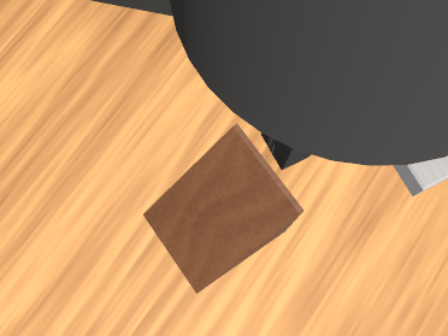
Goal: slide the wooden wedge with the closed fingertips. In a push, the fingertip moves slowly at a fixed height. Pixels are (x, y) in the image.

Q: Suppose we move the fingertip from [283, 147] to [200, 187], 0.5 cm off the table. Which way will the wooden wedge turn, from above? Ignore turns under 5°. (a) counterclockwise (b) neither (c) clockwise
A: a
